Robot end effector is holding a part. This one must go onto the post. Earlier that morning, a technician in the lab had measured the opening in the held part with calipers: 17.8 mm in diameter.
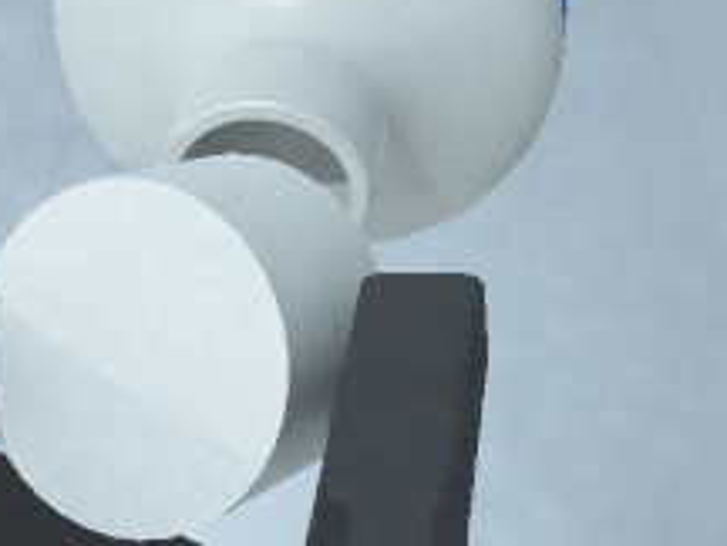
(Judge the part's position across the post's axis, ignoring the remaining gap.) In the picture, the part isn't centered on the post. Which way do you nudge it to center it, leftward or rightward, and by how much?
Leftward, 1.1 mm

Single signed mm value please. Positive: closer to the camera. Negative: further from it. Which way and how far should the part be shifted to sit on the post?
-2.3

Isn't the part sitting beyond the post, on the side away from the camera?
No

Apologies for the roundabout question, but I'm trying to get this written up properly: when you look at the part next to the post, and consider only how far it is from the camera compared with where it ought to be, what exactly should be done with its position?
Move it farther from the camera

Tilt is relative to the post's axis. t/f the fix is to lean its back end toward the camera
false

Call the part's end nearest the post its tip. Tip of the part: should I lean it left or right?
Left.
